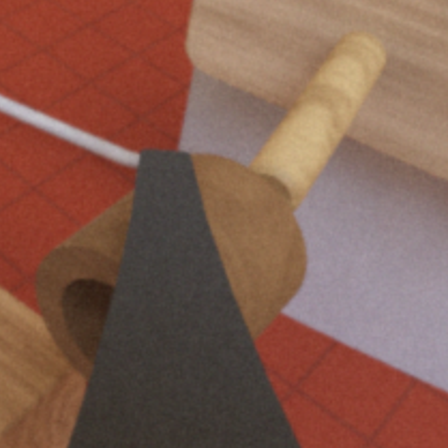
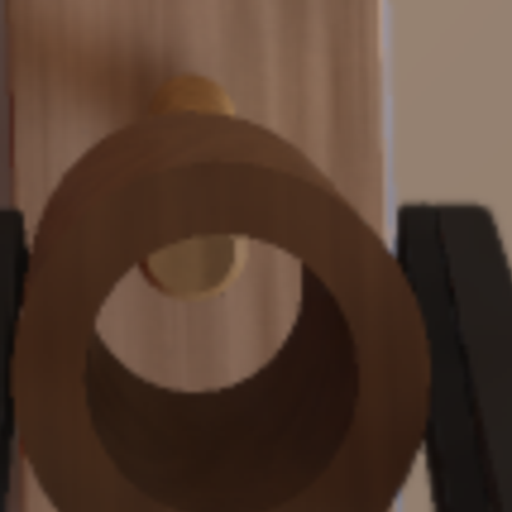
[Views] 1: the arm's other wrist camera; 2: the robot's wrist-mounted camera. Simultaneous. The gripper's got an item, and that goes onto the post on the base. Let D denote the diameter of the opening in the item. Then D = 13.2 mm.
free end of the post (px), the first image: (268, 194)
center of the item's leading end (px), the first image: (227, 233)
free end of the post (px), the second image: (190, 249)
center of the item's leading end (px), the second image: (194, 279)
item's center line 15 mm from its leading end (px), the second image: (214, 349)
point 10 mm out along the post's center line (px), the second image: (189, 308)
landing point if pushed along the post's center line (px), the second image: (194, 232)
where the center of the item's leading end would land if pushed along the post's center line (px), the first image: (260, 188)

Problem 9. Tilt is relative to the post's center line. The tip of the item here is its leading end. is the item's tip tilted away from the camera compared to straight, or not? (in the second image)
yes

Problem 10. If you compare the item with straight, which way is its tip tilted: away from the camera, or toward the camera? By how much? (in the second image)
Away from the camera, 7 degrees

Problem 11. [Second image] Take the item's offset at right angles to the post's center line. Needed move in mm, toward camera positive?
-1.2 mm

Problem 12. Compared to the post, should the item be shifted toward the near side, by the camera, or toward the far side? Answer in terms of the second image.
Toward the far side, 1.2 mm.

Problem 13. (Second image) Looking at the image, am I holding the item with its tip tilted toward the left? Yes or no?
Yes

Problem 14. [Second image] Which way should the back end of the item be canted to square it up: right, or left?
It should be canted left.

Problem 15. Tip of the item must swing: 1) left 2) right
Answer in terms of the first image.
1

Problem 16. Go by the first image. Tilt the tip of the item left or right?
Left
